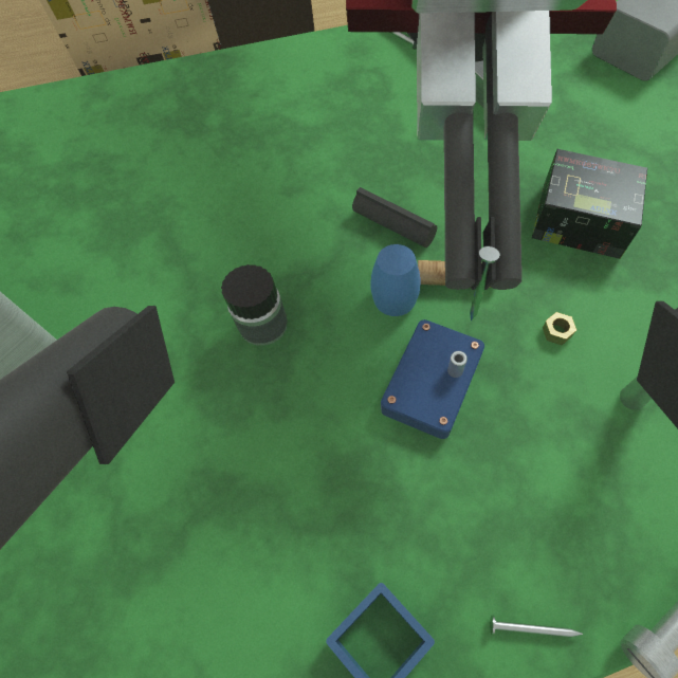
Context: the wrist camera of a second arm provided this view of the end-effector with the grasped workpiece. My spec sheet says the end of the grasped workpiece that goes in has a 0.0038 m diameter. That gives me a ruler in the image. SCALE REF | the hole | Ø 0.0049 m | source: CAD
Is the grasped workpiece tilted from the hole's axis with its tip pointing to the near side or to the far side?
near side
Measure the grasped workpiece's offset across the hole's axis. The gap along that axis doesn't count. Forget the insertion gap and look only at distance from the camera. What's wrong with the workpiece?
Too far from the camera.
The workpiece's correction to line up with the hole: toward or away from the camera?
Toward
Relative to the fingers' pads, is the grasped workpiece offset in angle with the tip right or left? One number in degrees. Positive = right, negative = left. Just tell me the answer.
-2
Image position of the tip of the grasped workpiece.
(471, 320)
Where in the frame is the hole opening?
(459, 357)
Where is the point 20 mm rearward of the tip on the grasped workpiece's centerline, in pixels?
(479, 291)
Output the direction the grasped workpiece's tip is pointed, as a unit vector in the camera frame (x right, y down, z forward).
[-0.04, 0.56, 0.83]
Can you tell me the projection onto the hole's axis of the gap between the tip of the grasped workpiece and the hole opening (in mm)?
36.0
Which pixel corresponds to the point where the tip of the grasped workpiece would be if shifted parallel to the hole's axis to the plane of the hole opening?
(461, 356)
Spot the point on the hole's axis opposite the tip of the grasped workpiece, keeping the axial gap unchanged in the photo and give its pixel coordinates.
(469, 322)
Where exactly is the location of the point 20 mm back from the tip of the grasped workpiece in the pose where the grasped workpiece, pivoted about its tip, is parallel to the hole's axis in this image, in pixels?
(478, 296)
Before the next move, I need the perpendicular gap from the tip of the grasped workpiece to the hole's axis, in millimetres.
1.6
